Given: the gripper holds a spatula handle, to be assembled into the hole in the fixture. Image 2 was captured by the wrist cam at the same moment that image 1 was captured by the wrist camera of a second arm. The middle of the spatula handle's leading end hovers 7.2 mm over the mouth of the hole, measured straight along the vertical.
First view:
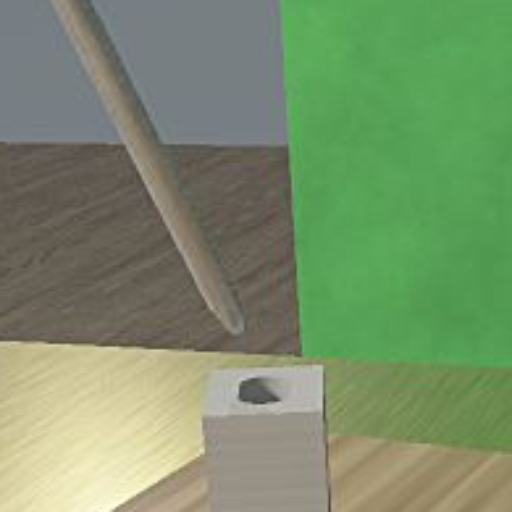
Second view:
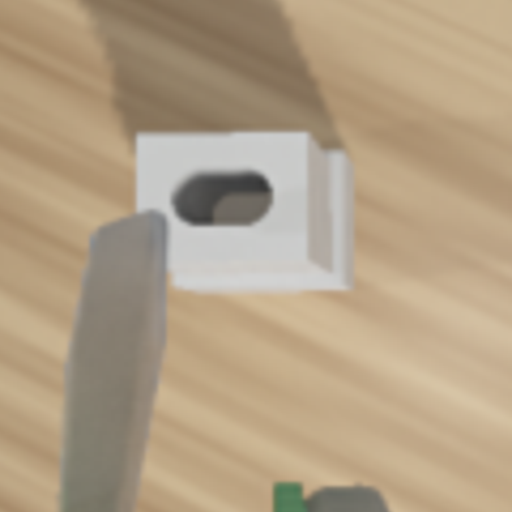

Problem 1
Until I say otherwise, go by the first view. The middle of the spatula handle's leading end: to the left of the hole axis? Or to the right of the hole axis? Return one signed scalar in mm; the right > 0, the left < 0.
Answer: -3.7
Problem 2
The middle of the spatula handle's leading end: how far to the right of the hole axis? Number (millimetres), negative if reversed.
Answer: -3.7
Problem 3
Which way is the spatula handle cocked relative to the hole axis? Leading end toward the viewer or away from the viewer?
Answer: Away
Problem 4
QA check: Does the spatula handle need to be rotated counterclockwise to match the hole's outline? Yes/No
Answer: No
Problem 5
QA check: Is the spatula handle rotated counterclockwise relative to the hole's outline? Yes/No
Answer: Yes
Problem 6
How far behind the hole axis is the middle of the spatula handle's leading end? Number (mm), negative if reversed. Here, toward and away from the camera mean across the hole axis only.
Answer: 11.8
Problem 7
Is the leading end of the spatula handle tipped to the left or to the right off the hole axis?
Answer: Right
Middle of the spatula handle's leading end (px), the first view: (236, 326)
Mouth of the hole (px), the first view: (265, 389)
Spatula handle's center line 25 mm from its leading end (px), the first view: (166, 189)
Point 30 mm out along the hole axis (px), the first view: (250, 195)
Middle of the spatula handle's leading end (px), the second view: (130, 225)
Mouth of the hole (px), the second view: (221, 197)
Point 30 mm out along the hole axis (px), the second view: (181, 172)
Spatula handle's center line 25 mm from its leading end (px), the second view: (124, 280)
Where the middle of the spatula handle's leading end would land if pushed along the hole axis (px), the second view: (141, 229)
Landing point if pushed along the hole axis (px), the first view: (240, 370)
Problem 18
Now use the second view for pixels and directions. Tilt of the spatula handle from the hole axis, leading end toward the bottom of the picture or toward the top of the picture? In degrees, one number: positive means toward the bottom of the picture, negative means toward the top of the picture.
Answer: -20.3
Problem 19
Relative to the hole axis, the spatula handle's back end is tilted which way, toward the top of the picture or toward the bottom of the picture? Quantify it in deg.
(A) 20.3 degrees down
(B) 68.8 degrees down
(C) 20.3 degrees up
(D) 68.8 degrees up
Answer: A
